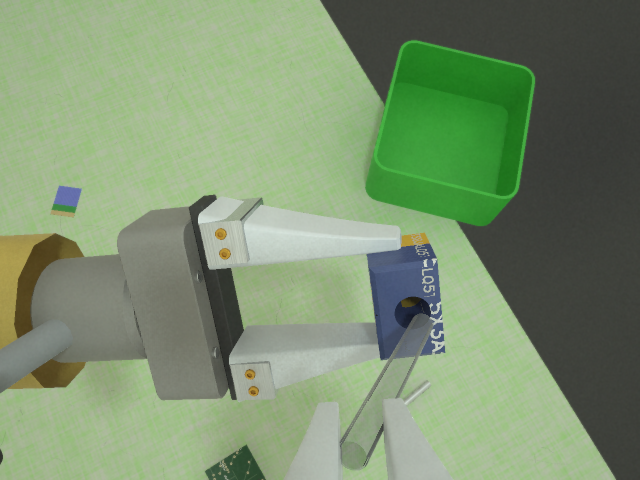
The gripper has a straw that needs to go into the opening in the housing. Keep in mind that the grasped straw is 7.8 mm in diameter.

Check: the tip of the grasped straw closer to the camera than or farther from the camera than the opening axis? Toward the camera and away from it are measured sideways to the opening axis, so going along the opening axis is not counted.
Farther
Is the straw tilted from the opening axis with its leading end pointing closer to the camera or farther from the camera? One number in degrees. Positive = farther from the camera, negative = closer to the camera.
11
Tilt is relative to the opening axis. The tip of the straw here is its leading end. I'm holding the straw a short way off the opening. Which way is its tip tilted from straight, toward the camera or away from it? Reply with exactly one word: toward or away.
away
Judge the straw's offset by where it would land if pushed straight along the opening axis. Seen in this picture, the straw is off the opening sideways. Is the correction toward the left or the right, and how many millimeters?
Toward the left, 2 mm
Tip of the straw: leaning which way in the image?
Right
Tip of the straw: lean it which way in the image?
Left
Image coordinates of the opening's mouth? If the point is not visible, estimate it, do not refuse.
(412, 313)
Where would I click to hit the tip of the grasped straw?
(422, 323)
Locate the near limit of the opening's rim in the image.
(407, 297)
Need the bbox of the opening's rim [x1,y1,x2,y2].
[394, 296, 430, 329]
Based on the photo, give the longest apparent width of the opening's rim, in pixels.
36 px
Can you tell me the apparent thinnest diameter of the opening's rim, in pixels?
32 px
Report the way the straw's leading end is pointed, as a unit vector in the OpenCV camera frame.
[0.35, -0.23, 0.91]
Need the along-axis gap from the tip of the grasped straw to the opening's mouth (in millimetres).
3 mm
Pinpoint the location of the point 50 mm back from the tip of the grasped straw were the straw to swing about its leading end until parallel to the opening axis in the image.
(447, 405)
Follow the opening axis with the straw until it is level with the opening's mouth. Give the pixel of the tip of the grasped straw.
(421, 319)
